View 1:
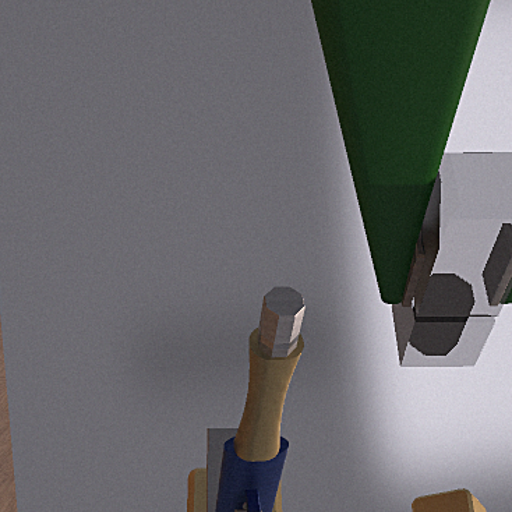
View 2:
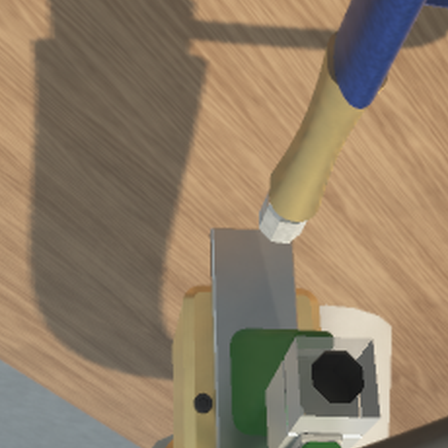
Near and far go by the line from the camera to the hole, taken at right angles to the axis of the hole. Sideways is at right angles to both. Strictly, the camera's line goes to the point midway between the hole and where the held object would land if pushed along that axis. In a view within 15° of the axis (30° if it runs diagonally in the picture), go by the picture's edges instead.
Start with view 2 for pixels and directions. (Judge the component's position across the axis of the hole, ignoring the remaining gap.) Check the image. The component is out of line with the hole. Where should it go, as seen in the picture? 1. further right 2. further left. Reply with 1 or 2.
1

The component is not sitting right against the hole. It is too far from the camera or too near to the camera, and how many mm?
Too far from the camera, by 20 mm.

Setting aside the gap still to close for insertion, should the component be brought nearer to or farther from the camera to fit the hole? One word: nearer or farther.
nearer

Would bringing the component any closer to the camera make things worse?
No

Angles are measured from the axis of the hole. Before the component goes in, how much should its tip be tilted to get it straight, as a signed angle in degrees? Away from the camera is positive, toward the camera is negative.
+5°

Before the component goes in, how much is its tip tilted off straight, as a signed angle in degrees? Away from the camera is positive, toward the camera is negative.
-5°
